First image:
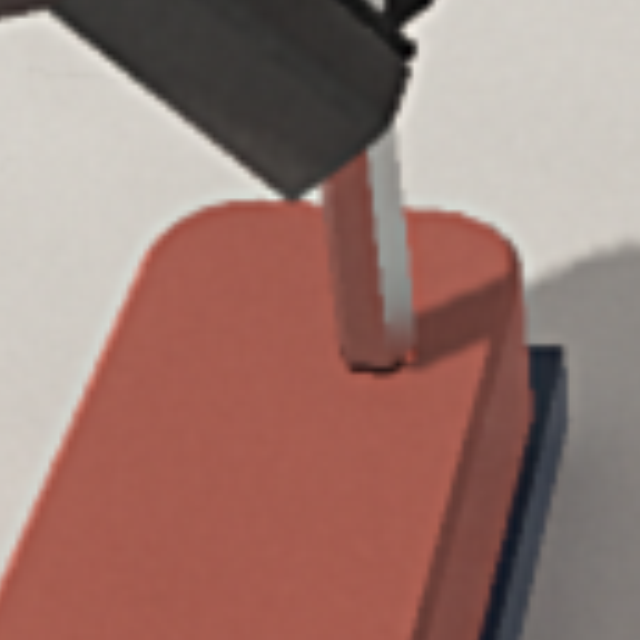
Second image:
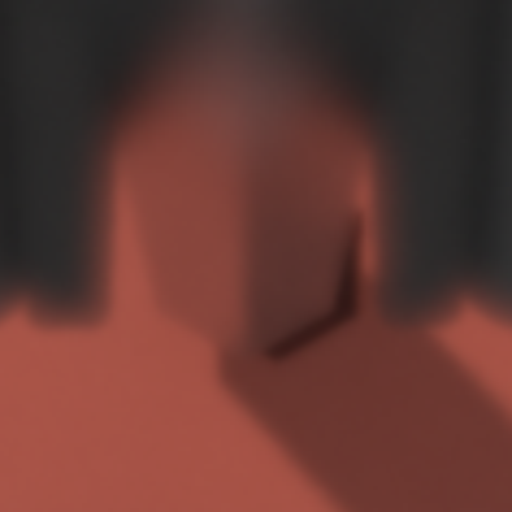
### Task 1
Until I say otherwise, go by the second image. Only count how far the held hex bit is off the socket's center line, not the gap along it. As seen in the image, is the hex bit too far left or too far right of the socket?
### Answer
Too far left
